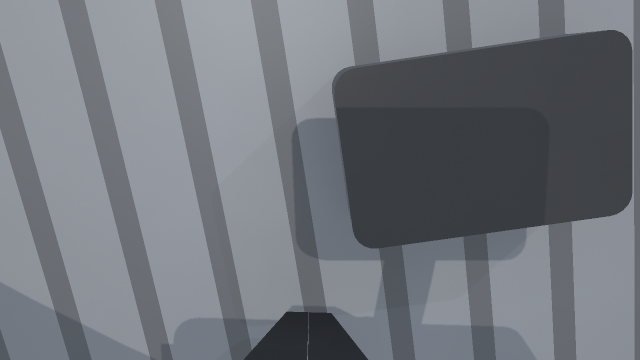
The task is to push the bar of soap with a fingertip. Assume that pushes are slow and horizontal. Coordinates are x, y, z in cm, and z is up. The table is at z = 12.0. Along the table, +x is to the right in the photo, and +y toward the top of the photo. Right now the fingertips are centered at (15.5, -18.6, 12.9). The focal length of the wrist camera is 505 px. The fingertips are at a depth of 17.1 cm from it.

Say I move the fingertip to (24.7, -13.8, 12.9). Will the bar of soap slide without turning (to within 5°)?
No.

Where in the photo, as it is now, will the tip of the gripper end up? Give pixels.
(599, 179)

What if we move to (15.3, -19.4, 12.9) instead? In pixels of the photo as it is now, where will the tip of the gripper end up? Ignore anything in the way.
(303, 338)

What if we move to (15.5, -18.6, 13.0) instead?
(308, 318)

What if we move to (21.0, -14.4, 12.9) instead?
(481, 197)
